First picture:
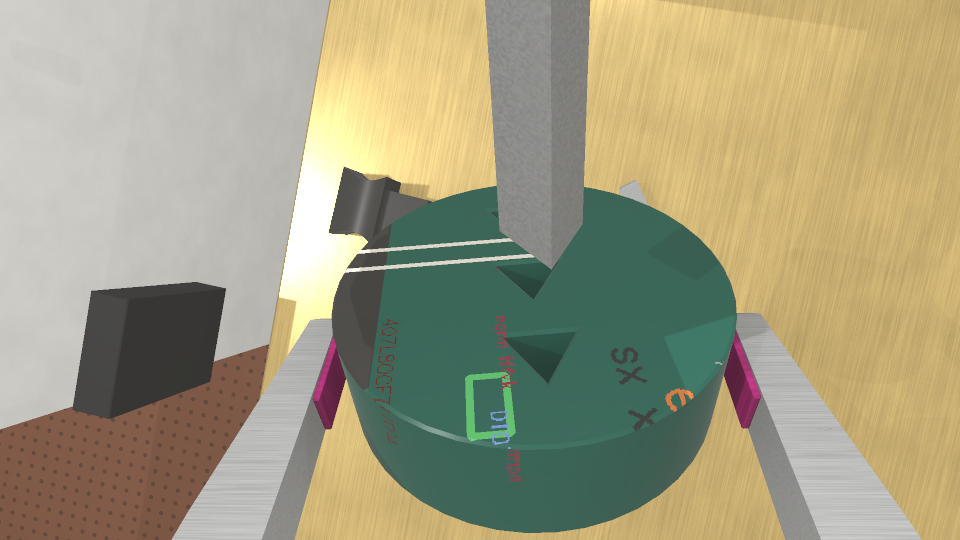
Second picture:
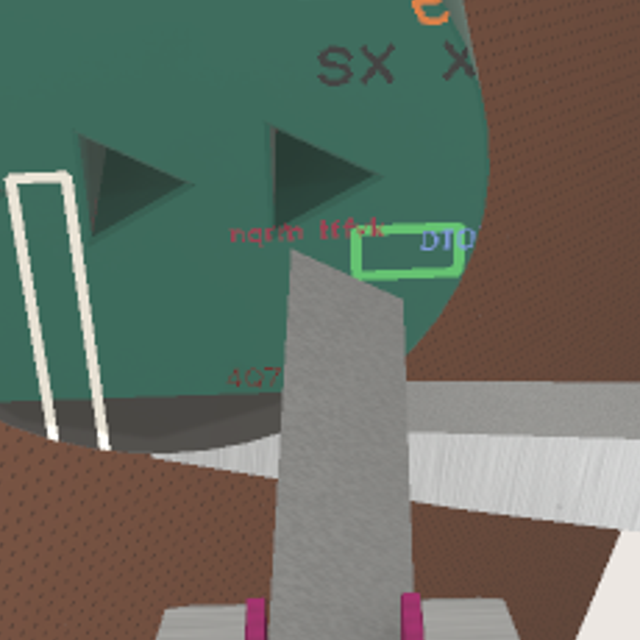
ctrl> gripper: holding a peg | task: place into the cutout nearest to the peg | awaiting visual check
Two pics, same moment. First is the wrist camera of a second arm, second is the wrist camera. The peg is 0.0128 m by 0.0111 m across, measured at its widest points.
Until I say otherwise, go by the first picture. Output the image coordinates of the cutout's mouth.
x=542, y=347

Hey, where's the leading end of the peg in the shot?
x=544, y=244

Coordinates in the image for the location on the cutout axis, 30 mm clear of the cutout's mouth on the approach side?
x=541, y=202

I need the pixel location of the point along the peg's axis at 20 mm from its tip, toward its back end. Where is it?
x=543, y=114

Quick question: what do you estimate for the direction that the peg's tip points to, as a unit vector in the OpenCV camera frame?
[0.06, 0.81, 0.59]

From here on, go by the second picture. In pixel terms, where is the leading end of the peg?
x=330, y=297

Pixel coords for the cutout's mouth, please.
x=306, y=180

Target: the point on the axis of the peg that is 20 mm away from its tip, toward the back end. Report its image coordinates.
x=327, y=419

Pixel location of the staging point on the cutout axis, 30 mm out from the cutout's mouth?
x=310, y=334

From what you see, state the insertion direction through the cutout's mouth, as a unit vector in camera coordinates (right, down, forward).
[0.04, -0.65, 0.76]

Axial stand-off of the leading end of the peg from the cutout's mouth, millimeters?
24 mm

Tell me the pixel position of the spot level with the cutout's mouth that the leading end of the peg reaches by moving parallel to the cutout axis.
x=325, y=178

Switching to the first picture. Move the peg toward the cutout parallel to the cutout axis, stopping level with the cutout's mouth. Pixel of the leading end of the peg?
x=544, y=356

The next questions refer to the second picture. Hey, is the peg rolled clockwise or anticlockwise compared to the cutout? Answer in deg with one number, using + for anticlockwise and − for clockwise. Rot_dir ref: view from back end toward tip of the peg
0.4

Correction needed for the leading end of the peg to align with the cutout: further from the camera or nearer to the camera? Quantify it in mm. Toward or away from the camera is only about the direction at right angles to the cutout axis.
0 mm

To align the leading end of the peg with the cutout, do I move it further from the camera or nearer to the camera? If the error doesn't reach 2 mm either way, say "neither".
neither

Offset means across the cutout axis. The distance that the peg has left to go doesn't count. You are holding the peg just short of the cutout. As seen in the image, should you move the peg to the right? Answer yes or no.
No

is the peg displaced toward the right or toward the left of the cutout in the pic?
toward the right

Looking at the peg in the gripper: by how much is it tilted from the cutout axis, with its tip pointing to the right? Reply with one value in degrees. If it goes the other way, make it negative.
2.1

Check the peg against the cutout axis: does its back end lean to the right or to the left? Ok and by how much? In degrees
2.1° left
